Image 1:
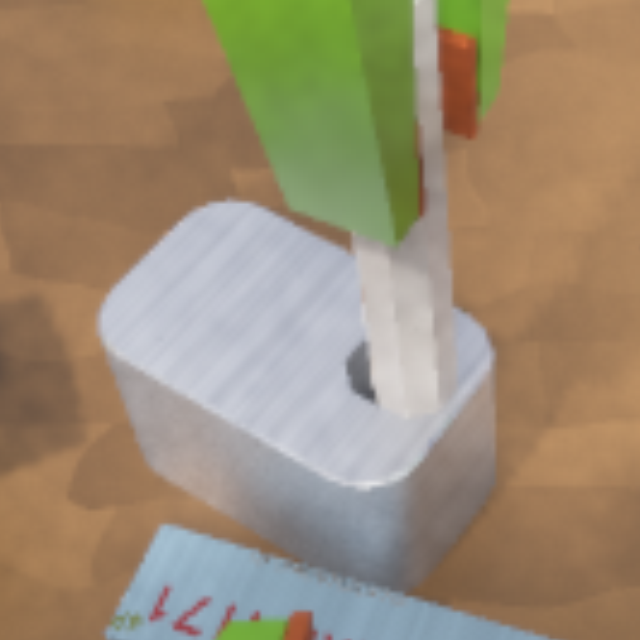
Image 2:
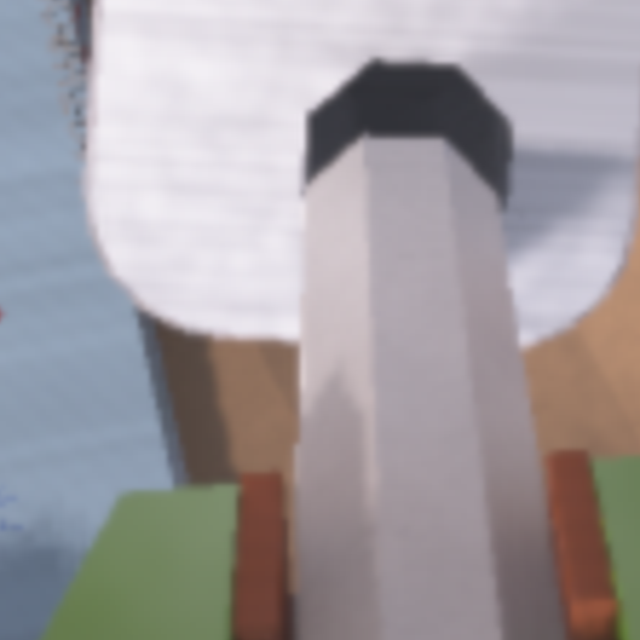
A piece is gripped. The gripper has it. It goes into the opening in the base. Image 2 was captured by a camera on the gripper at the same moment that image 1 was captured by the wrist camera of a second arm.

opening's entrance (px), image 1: (390, 367)
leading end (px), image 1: (414, 381)
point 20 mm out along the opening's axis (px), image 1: (381, 284)
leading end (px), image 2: (399, 229)
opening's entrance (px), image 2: (407, 160)
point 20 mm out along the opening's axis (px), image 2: (417, 275)
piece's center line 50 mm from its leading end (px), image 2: (423, 595)
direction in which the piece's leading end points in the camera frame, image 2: [-0.03, -0.22, 0.97]
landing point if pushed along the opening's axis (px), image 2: (399, 228)
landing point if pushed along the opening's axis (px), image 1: (414, 382)
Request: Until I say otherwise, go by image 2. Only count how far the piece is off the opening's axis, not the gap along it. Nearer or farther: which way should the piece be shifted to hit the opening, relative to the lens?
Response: Nearer
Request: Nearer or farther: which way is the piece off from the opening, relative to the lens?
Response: Farther
